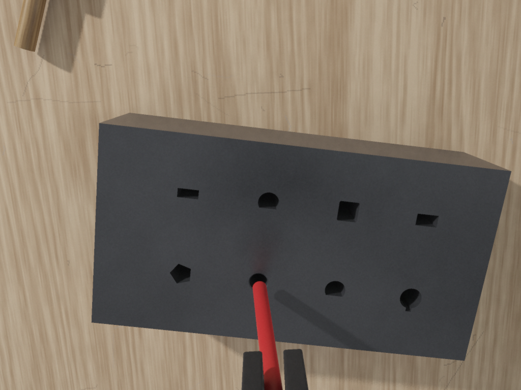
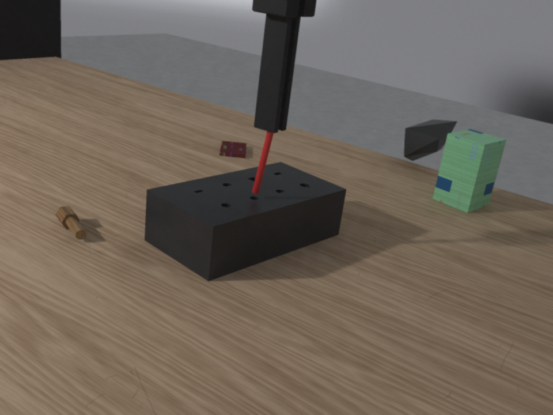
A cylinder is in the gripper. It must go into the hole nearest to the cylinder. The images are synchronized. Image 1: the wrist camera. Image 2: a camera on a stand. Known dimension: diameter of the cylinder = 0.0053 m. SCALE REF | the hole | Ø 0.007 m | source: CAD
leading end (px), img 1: [259, 287]
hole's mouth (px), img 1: [258, 282]
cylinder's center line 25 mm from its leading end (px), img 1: [264, 326]
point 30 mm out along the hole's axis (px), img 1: [258, 319]
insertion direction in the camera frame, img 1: [-0.01, -0.25, 0.97]
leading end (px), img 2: [255, 192]
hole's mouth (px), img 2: [254, 198]
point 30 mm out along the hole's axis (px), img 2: [258, 162]
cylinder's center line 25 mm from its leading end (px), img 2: [262, 163]
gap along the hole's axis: 5 mm
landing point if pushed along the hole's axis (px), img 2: [254, 197]
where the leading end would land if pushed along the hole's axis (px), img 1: [259, 282]

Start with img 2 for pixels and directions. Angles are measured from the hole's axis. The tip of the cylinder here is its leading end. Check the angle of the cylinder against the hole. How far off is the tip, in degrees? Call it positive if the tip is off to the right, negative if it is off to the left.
-6.9°

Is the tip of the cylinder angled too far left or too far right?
Too far left

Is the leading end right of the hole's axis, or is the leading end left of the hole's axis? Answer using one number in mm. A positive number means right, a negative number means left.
0

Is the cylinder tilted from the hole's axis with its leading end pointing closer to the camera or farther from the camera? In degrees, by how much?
0.6° farther

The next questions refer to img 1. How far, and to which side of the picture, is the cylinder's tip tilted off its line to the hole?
3.6° to the left

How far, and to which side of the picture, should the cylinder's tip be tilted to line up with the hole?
3.6° to the right

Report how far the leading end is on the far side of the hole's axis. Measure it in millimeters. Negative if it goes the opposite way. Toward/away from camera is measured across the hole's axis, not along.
0
